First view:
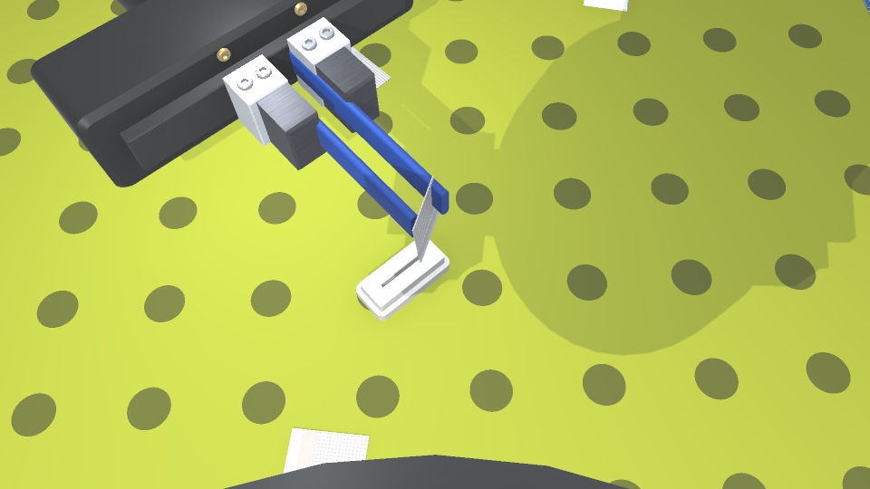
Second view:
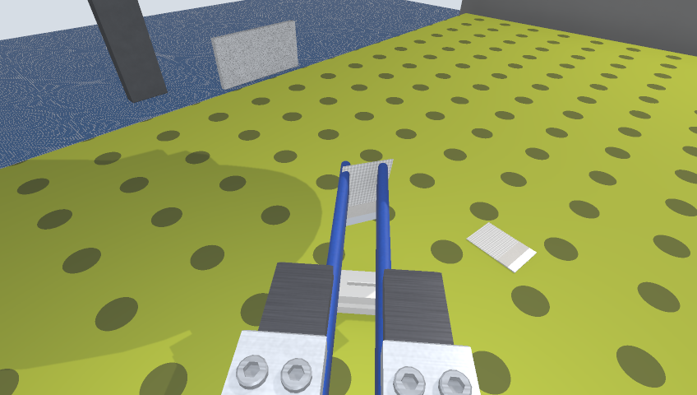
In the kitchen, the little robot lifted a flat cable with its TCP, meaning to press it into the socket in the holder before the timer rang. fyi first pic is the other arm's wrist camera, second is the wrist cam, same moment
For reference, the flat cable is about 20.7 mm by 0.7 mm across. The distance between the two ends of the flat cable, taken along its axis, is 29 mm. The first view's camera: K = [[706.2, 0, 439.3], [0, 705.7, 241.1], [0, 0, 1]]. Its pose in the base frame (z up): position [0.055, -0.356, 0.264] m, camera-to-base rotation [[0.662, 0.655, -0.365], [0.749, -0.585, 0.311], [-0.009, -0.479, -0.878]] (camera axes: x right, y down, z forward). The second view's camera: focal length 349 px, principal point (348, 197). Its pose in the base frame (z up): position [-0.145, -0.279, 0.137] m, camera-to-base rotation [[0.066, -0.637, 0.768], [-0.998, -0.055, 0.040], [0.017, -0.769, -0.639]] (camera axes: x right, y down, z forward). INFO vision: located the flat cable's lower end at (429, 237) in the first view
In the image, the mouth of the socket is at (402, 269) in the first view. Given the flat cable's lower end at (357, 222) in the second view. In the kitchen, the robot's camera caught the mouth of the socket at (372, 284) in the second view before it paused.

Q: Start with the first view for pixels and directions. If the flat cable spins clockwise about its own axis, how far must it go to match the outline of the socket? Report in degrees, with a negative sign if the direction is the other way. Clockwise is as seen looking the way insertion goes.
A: 30

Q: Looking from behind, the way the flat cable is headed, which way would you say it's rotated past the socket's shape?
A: Counterclockwise.
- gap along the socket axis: 28.9 mm

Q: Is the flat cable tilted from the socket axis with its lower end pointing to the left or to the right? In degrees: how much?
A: right, 4 deg

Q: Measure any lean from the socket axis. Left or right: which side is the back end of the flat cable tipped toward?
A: Left
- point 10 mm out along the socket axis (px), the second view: (373, 270)

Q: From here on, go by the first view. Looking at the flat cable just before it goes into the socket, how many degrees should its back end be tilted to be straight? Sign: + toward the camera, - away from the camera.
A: -6°

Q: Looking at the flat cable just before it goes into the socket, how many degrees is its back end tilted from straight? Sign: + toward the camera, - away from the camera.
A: +6°
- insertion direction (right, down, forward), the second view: [-0.02, 0.77, 0.64]

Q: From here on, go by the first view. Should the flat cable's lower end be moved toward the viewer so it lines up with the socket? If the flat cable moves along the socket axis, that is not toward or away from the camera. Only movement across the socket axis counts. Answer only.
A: no
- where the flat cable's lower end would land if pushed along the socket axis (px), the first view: (431, 271)
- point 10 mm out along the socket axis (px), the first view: (401, 258)
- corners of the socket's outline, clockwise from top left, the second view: (347, 281), (396, 284), (396, 287), (347, 284)
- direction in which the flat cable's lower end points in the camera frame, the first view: [0.06, 0.38, 0.92]

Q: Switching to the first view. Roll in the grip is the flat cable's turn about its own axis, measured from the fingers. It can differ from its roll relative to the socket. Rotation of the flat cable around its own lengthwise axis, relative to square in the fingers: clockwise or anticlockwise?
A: anticlockwise
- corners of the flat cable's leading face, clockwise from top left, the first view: (437, 212), (439, 213), (421, 262), (419, 261)
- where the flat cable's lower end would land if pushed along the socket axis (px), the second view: (355, 268)
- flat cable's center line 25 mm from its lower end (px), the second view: (367, 171)
